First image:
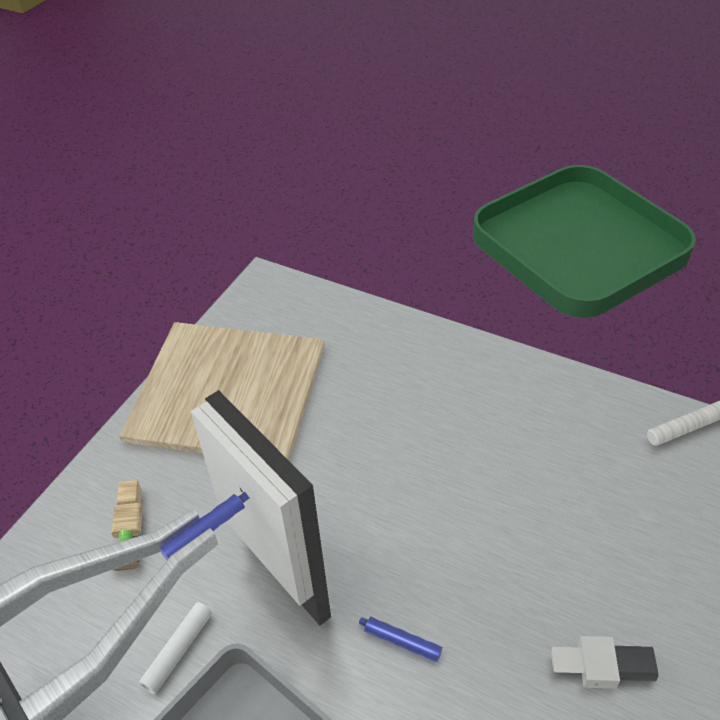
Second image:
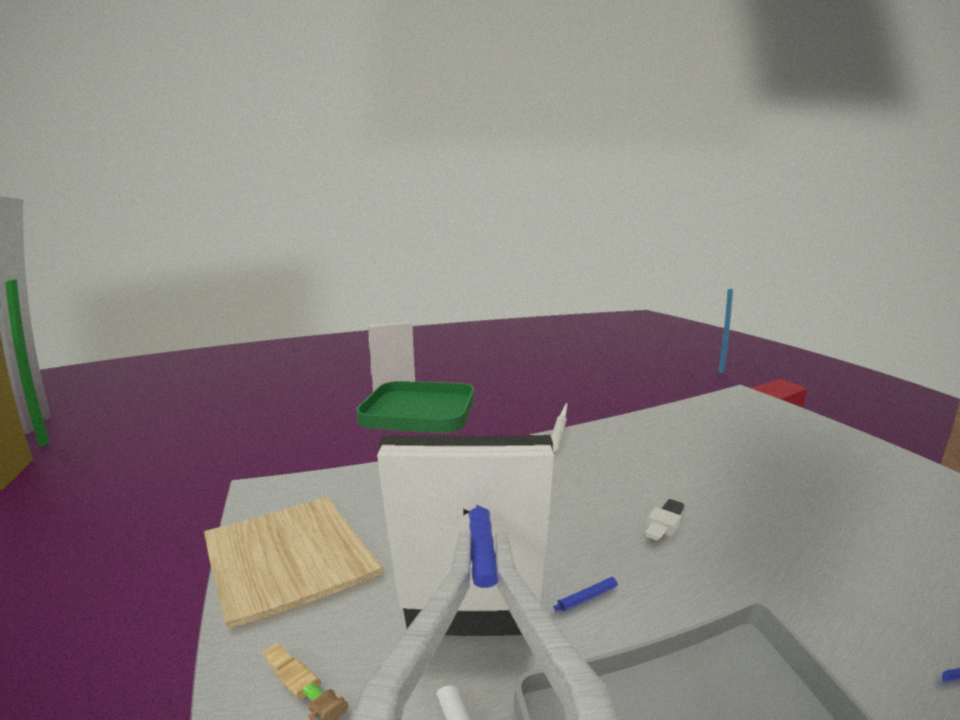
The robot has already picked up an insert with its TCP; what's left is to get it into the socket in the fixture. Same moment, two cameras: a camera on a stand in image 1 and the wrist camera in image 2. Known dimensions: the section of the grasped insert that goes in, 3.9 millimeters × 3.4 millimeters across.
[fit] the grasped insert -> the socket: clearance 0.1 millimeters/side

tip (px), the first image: [247, 495]
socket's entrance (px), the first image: [241, 490]
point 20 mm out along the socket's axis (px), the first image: [205, 515]
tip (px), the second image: [478, 507]
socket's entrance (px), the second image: [465, 511]
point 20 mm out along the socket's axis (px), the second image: [464, 542]
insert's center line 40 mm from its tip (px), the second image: [484, 571]
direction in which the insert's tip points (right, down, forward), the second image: [-0.05, -0.23, 0.97]
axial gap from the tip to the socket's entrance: 0.3 mm
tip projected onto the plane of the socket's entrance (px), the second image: [478, 507]
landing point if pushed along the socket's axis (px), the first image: [247, 494]
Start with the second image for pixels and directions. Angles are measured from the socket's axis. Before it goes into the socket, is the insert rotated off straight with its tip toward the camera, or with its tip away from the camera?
It's rotated with its tip away from the camera.
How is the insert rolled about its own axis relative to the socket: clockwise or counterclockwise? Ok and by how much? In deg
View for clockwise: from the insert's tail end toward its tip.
Can't tell exactly from this view: probably between 20.0° clockwise and 11.0° counterclockwise. I'd look again from closer, or from another side.
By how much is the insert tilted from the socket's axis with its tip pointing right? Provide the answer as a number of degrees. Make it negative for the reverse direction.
-3.1
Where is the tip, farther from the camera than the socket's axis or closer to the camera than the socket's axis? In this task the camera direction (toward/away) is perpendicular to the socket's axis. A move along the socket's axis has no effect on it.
closer
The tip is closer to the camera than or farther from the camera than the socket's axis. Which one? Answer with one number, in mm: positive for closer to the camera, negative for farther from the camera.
2.5
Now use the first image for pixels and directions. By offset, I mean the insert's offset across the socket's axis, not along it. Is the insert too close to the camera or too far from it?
Too close
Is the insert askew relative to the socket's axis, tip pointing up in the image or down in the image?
up
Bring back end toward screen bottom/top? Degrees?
Toward screen top, 1.7°
